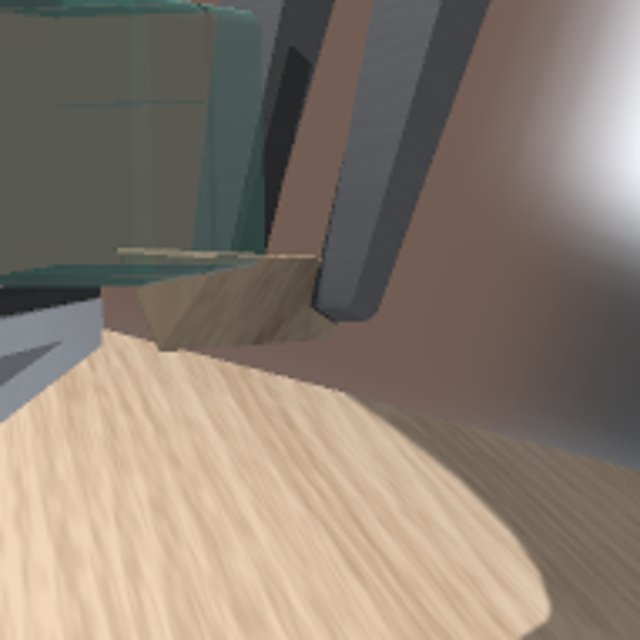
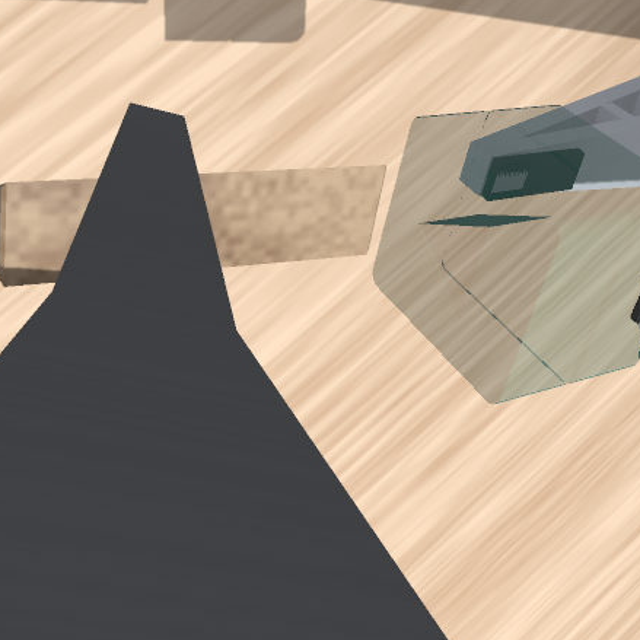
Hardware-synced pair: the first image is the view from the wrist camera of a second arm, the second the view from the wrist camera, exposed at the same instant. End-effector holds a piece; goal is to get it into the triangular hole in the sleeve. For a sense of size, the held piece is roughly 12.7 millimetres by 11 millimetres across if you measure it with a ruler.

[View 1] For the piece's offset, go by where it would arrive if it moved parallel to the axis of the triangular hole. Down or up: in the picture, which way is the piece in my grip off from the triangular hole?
down
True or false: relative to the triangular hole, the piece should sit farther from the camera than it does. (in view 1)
False
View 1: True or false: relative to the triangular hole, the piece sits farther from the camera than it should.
True
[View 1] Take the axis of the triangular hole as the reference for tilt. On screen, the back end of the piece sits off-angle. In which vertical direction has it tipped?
Down
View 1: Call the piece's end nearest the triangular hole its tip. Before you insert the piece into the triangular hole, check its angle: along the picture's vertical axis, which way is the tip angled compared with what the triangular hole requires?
Up
